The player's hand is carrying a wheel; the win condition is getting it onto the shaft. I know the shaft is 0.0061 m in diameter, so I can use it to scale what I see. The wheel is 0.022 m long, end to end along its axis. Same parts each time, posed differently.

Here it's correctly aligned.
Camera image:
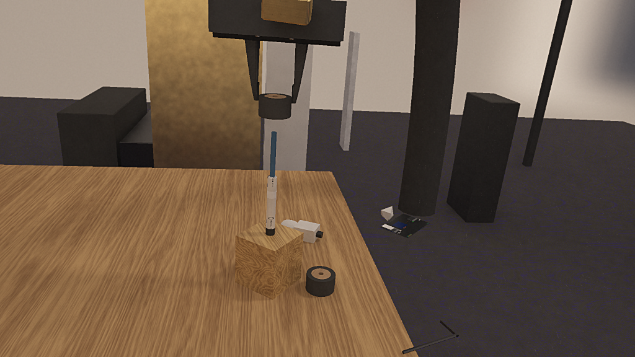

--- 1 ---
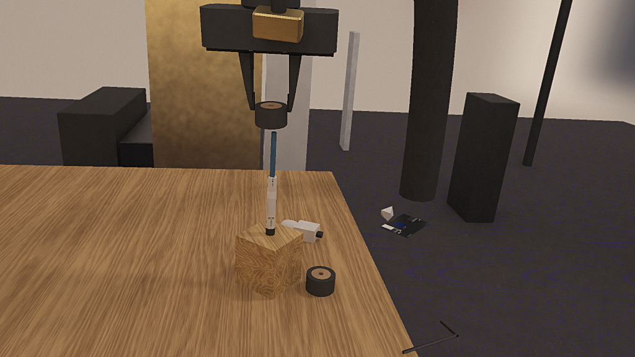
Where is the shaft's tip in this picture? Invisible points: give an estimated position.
[274, 131]

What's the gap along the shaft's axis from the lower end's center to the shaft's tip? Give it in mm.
8 mm

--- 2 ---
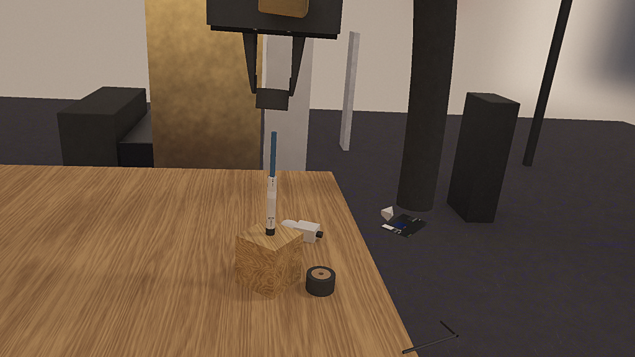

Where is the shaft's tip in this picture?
[274, 131]

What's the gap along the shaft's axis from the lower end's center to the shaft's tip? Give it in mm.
25 mm

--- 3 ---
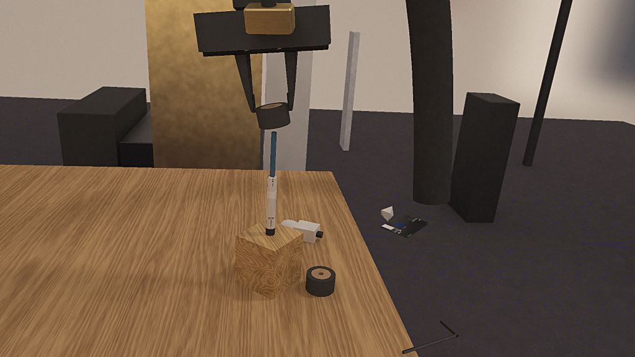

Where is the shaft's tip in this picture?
[274, 131]

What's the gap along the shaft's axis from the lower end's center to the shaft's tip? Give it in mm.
7 mm

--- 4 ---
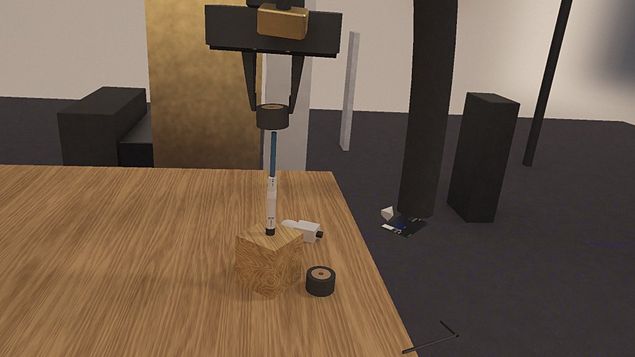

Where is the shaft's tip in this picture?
[274, 131]

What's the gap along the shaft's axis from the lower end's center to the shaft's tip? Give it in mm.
6 mm

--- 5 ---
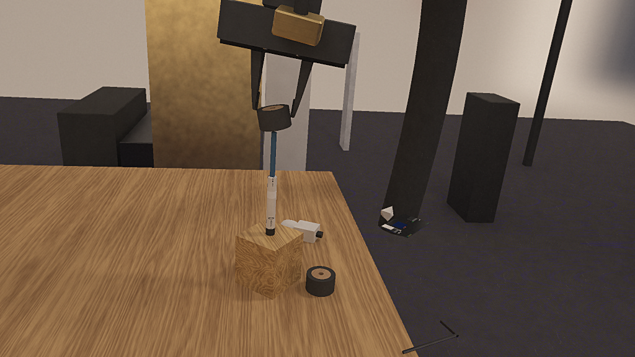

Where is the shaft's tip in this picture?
[274, 131]

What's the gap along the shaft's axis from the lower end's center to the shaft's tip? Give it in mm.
6 mm

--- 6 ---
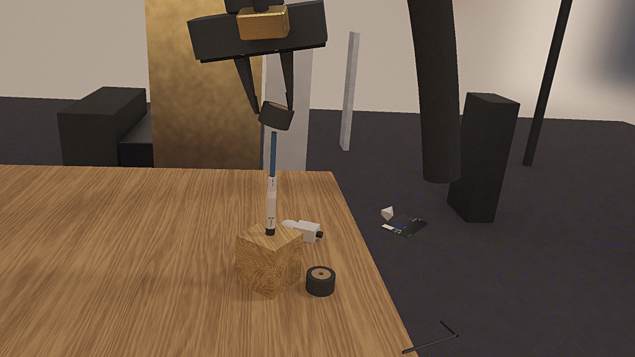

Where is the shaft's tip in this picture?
[274, 131]

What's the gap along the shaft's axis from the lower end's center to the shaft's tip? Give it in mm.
8 mm
